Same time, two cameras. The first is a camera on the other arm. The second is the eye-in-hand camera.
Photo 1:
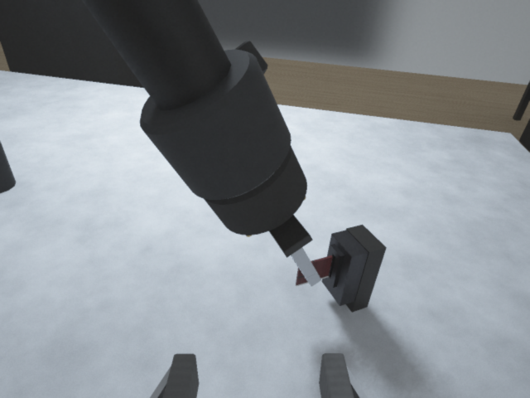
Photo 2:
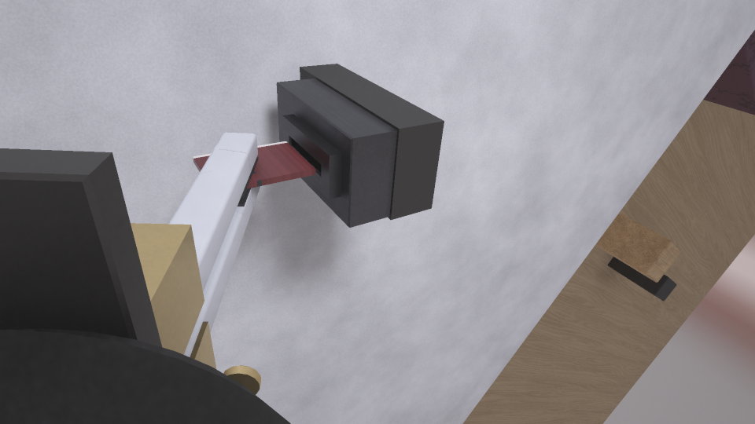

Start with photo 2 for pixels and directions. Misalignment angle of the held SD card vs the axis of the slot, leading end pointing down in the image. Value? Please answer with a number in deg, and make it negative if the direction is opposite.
0
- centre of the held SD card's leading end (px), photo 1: (329, 266)
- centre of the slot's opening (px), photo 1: (331, 266)
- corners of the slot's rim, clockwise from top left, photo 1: (332, 254), (334, 257), (330, 278), (328, 275)
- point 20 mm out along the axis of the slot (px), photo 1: (311, 272)
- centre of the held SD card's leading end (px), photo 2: (300, 156)
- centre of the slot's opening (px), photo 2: (304, 155)
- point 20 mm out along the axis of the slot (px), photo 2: (246, 165)
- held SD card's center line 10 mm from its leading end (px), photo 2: (272, 162)
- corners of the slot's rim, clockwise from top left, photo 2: (289, 137), (320, 165), (320, 174), (289, 145)
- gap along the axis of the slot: 2 mm
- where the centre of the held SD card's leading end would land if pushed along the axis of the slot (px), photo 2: (305, 156)
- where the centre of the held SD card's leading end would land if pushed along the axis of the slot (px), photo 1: (331, 265)
